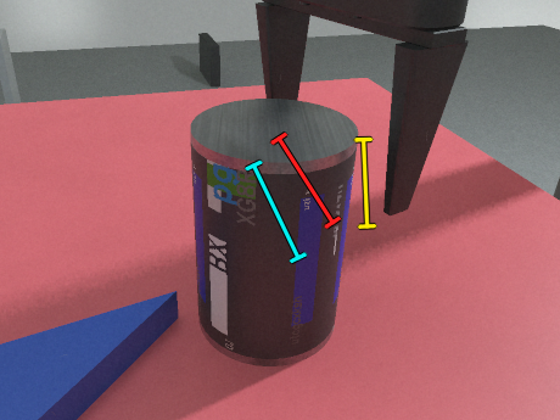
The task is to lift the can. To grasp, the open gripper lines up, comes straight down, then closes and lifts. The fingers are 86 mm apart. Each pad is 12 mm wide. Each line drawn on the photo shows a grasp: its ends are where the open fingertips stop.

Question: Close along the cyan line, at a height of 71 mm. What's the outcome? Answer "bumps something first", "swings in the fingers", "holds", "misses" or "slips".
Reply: holds
